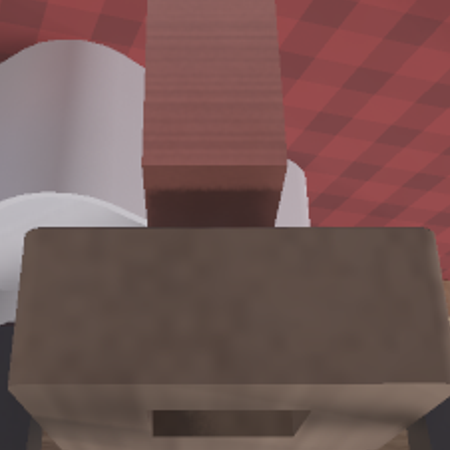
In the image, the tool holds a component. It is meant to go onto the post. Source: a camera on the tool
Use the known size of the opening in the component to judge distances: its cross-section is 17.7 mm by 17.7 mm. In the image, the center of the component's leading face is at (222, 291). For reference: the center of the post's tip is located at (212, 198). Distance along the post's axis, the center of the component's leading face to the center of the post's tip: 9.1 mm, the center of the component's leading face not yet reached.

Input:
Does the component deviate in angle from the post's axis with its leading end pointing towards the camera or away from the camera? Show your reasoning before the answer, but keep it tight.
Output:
If it were straight, the component would be seen about 70° from end-on
It's seen about 72° from end-on
Its back end leans 72 - 70 = 2° away from the camera, so its leading end points towards the camera
Answer: towards

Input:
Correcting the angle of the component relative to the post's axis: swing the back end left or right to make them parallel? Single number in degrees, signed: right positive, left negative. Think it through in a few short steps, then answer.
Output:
Leading end at (222, 291)
10 mm back along its center line: (224, 373)
If it were straight, that would be at (224, 372)
The difference has a component of 0.0 px left
At about 8.38 px/mm, that's 0.0 / 8.38 = 0.0 mm
Its back end leans asin(0.0 / 10) = 0° that way
Answer: 0

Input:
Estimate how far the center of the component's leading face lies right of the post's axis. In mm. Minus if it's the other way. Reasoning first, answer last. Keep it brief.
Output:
Leading end at (222, 291), post at (212, 198)
Gap along the axis ≈ 9.1 mm
Pushed straight on, it lands at (220, 225)
Its miss has a component of 7.4 px right
Scale that way ≈ 7.81 px/mm
Offset = 7.4 / 7.81 = 0.9 mm
Answer: 0.9

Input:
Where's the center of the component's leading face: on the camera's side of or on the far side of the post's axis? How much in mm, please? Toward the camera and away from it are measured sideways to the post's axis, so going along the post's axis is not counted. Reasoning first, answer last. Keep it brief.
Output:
Leading end at (222, 291), post at (212, 198)
Gap along the axis ≈ 9.1 mm
Pushed straight on, it lands at (220, 225)
Its miss has a component of 27.6 px away from the camera
Scale that way ≈ 3.38 px/mm
Offset = 27.6 / 3.38 = 8.2 mm
Answer: far side, 8.2 mm

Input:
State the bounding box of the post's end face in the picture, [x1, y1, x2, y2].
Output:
[141, 165, 287, 226]

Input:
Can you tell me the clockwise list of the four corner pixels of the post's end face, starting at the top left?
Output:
(141, 165), (287, 165), (274, 226), (147, 226)

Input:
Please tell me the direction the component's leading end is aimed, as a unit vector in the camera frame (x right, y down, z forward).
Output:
[0.00, -0.85, 0.52]
